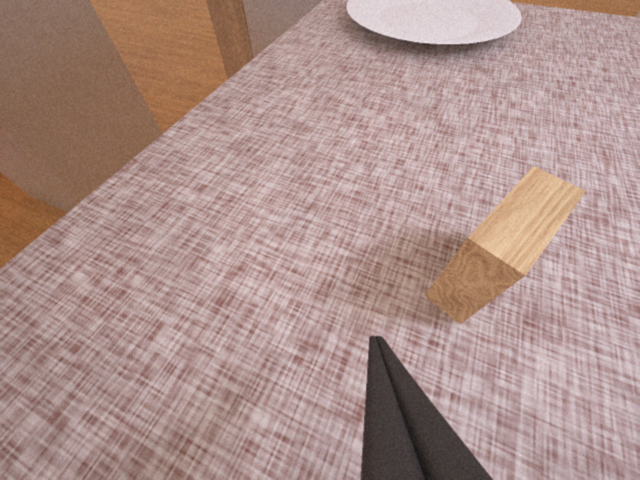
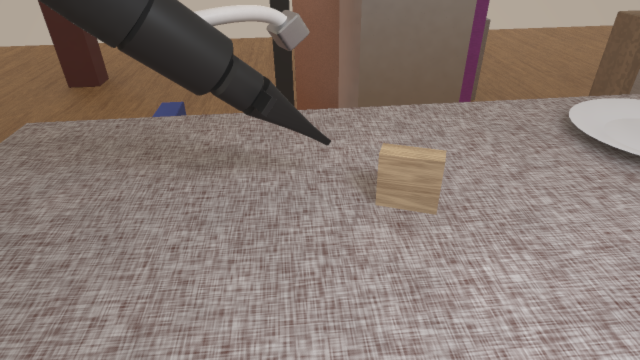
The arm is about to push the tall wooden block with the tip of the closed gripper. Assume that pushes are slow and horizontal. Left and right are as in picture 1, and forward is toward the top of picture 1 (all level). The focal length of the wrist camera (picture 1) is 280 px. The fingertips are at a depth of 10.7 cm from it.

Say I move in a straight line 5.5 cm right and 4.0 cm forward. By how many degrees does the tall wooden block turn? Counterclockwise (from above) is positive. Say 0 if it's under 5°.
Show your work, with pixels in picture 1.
The push goes from [375, 342] to [484, 252].
In picture 1, it goes mostly right.
The center of mass is at [494, 249]. Projected to the push's height, it's at [520, 223].
The push's line passes through the center of mass.
Pushing right, through the center of mass, slides it with almost no turn.
Answer: 0

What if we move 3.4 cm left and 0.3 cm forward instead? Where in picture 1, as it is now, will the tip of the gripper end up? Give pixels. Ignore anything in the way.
[287, 335]

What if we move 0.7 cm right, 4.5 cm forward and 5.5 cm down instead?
[364, 290]

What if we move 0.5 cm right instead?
[387, 342]

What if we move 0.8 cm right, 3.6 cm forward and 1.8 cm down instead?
[378, 278]

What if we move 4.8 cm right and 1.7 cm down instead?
[478, 352]

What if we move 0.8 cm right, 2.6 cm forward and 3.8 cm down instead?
[373, 310]

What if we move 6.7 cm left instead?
[201, 342]

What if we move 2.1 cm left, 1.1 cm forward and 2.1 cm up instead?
[320, 293]
